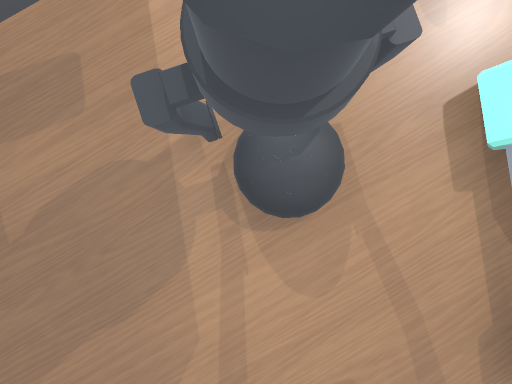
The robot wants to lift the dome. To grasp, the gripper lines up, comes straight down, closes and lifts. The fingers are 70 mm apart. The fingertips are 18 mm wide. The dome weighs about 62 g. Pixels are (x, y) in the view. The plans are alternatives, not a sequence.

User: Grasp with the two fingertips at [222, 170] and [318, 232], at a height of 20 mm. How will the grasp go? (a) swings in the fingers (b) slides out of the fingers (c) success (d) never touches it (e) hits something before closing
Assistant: b

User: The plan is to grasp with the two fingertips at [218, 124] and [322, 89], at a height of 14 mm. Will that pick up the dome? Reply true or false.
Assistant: false

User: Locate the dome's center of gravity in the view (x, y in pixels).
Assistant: [290, 159]
